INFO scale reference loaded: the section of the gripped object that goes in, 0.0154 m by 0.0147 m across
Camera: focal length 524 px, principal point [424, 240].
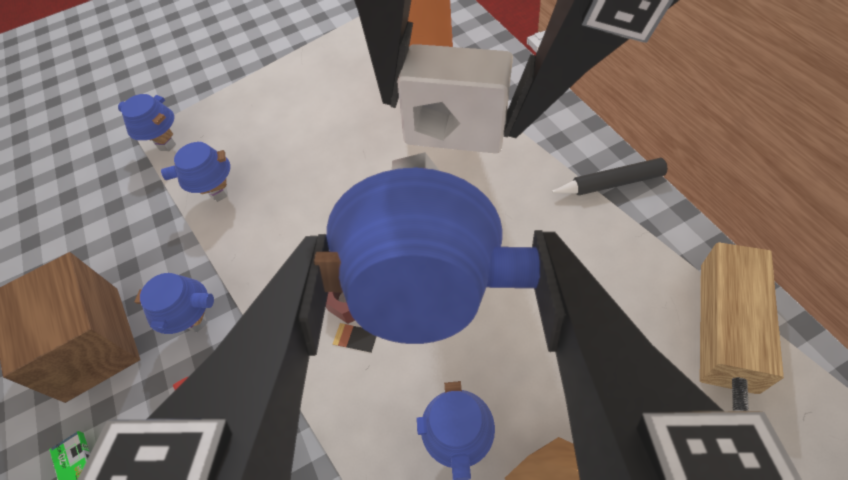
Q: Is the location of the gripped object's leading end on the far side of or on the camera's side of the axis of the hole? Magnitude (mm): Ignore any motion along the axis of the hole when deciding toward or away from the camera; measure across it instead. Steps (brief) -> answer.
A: Tip at [415, 174], hole at [434, 121]
Gap along the axis ≈ 31.3 mm
Pushed straight in, it lands at [435, 103]
Its miss has a component of 17.3 px towards the camera
Scale that way ≈ 2.41 px/mm
Offset = 17.3 / 2.41 = 7.2 mm
Answer: camera's side, 7.2 mm
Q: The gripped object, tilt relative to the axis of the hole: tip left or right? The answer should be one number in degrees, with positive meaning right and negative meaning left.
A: -8
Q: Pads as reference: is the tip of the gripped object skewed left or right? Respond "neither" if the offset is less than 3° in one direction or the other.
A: neither
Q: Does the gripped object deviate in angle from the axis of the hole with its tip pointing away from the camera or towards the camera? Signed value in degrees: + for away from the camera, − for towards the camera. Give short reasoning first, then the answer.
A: If it were straight, the gripped object would be seen about 48° from end-on
It's seen about 33° from end-on
Its tail end leans 48 - 33 = 15° towards the camera, so its tip points away from the camera
Answer: 15
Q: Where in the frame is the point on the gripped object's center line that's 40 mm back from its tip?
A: [414, 273]
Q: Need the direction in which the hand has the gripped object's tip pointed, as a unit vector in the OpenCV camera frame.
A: [0.00, -0.65, 0.76]
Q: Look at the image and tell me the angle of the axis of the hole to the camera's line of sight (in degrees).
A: 42°
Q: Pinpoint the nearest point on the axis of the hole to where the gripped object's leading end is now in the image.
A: [415, 191]
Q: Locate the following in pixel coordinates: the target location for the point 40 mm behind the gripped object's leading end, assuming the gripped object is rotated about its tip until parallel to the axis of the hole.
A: [382, 295]
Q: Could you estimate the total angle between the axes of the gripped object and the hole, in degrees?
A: 17°
